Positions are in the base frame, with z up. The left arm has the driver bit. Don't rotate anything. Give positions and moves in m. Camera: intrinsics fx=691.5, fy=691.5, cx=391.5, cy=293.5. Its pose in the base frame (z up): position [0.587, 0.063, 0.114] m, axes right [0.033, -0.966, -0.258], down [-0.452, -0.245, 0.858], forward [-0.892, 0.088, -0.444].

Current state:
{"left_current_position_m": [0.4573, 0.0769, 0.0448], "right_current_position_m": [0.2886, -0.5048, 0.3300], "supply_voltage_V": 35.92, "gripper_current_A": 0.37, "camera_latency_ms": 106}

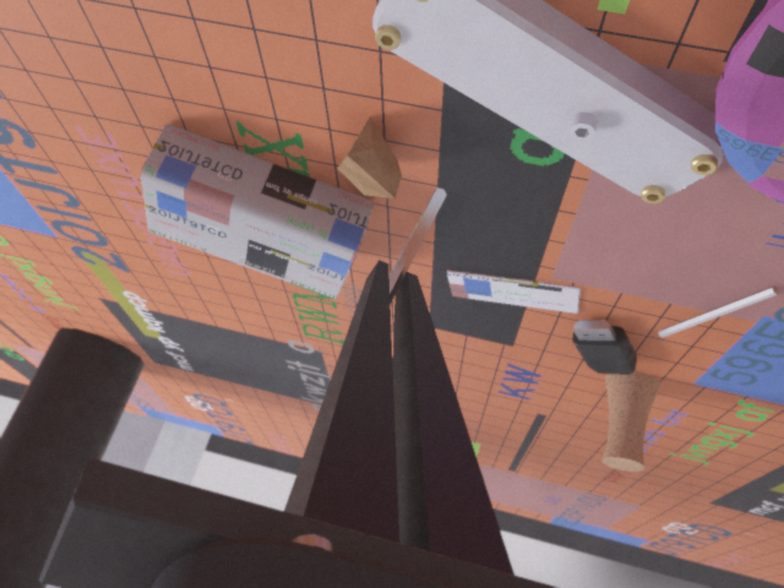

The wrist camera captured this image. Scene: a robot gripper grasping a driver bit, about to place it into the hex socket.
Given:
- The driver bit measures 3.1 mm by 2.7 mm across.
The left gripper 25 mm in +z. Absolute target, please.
[0.4573, 0.0769, 0.0698]
